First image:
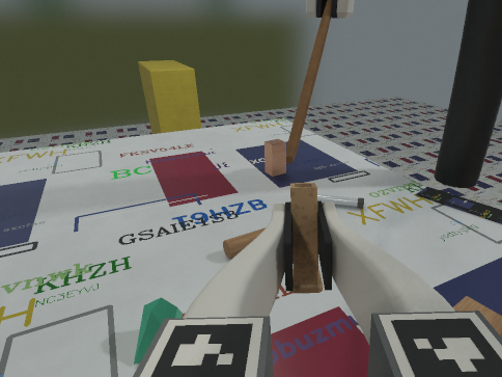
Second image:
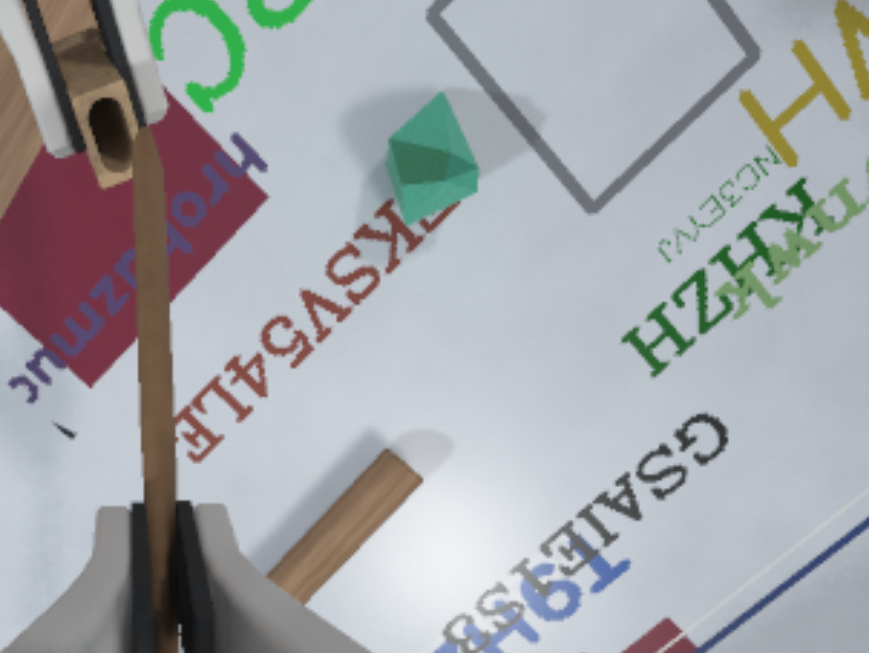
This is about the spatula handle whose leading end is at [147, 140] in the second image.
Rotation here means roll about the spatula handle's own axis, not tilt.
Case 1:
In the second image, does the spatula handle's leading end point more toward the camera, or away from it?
Away

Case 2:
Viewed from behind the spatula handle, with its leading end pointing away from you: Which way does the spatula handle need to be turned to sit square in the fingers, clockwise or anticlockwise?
Clockwise

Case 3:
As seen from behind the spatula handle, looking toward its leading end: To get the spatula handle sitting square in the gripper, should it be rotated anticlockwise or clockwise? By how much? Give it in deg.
14° clockwise
